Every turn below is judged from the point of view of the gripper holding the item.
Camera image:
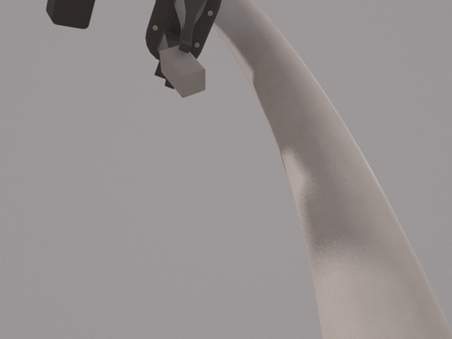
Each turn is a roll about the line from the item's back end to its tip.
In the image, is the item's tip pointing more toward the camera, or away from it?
Toward
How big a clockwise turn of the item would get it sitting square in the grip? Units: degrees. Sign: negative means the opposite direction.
-26
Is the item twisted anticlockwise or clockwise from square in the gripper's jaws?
Clockwise
